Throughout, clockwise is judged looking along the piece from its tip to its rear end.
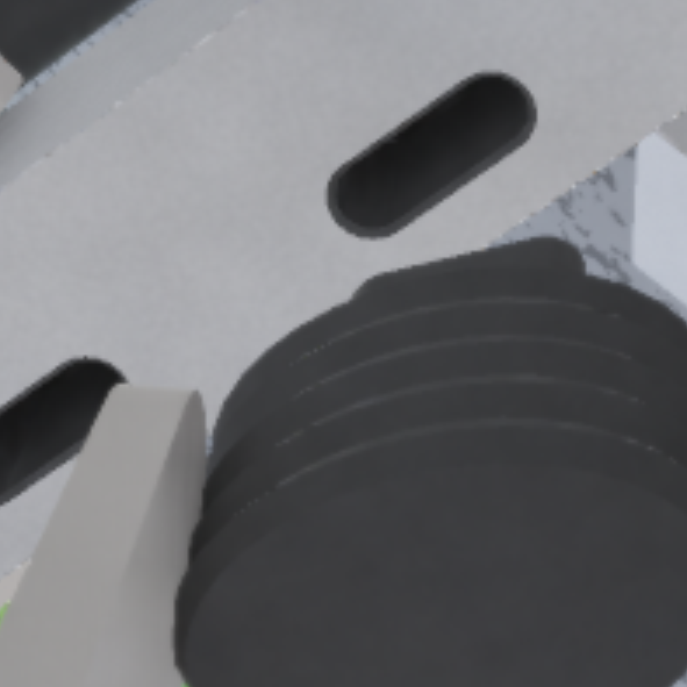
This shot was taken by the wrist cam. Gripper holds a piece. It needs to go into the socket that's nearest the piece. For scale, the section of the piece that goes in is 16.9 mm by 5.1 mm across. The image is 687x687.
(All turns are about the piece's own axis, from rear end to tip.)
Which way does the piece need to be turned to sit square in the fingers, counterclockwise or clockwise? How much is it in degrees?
Counterclockwise, 18 deg
